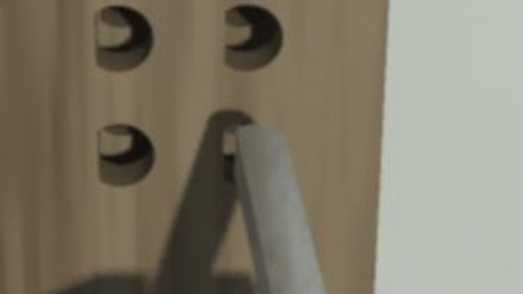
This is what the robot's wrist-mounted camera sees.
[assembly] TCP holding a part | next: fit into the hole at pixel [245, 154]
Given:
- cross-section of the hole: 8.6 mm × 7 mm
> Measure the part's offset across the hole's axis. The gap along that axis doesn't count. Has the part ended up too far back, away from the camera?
No

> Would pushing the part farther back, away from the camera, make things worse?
No

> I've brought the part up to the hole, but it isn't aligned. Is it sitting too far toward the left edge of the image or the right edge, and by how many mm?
The right edge, 1.0 mm

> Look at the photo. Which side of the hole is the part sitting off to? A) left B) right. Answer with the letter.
B

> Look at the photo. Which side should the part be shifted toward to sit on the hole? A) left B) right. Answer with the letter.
A

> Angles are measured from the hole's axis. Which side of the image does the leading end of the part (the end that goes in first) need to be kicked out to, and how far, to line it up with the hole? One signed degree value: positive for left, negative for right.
-3°

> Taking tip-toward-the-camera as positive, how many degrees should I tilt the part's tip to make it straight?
-9 degrees

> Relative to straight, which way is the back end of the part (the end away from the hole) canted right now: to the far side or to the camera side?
Far side

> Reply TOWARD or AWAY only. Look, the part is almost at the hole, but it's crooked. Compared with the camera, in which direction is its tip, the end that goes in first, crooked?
TOWARD
